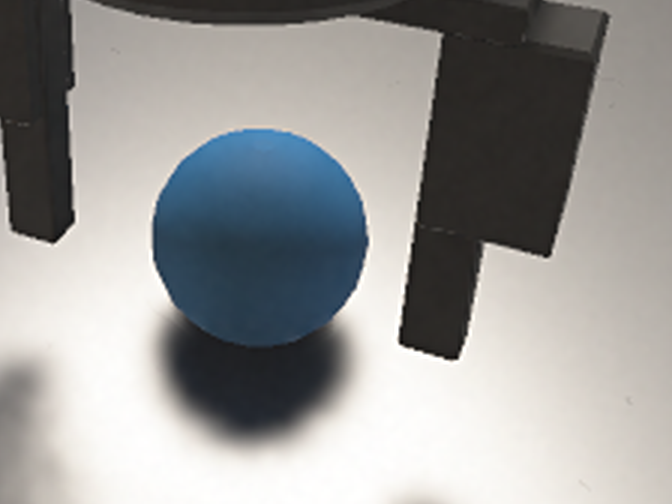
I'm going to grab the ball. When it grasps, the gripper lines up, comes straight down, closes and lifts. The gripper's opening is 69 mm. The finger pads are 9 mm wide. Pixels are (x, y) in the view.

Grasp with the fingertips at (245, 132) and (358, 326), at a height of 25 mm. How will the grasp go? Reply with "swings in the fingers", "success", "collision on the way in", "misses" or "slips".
success
